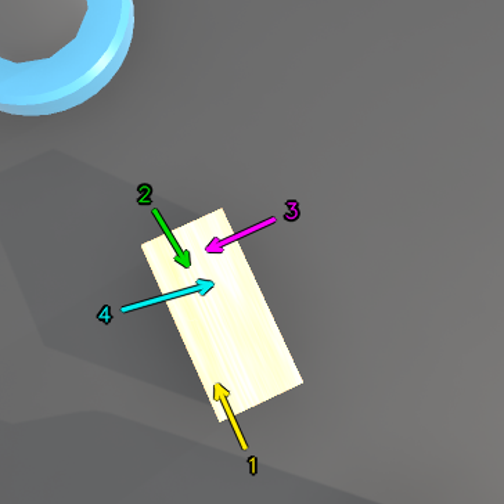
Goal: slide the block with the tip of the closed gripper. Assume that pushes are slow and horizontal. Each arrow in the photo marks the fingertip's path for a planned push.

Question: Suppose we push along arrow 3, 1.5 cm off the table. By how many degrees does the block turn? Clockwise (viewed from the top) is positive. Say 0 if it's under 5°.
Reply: -30
